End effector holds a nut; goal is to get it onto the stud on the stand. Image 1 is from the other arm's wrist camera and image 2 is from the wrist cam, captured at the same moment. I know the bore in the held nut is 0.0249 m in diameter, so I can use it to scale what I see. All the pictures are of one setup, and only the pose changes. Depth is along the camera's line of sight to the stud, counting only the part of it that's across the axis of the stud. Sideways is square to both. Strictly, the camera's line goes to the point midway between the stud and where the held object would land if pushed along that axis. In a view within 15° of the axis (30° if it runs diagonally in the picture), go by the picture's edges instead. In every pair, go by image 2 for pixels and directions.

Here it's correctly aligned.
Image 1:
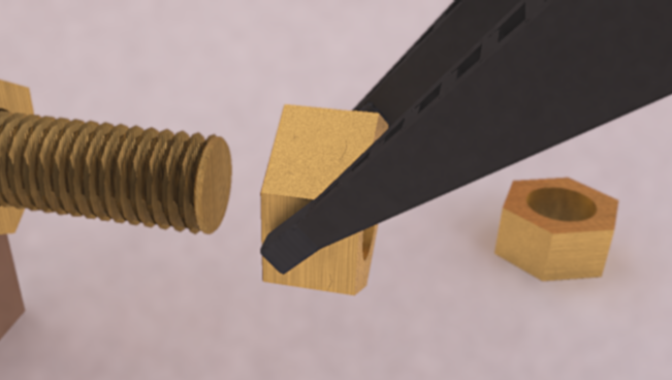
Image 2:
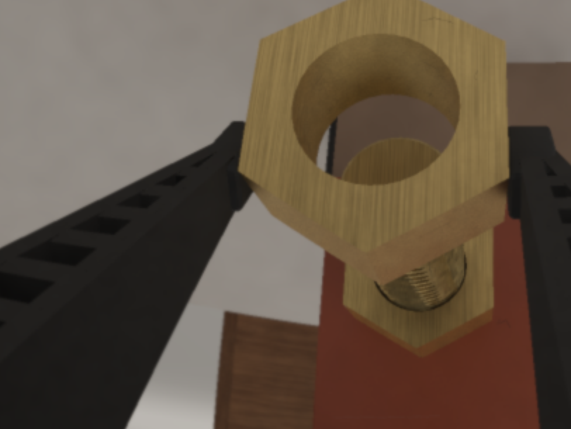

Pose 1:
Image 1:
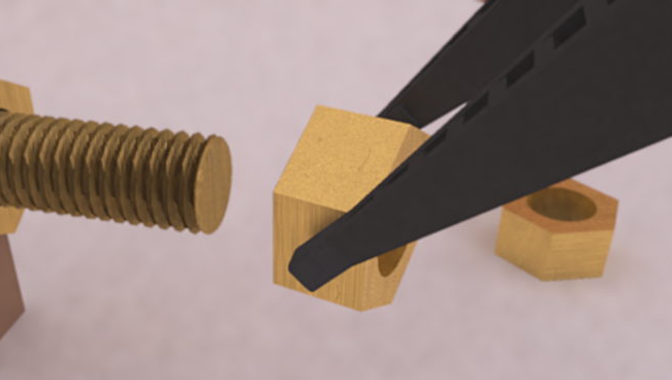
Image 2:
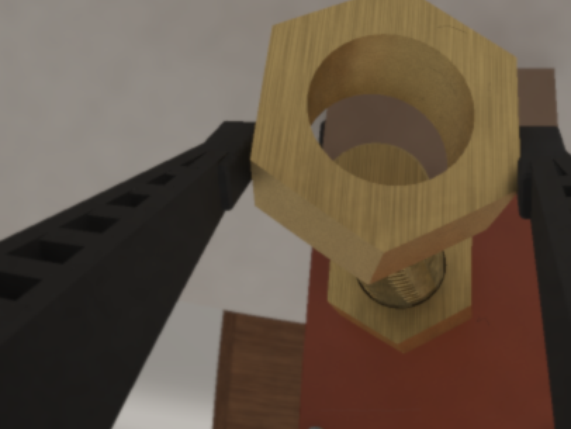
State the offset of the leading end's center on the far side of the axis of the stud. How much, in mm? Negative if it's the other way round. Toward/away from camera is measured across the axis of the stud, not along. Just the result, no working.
-3.1
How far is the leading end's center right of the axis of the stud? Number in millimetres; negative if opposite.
2.4
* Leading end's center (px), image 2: [375, 158]
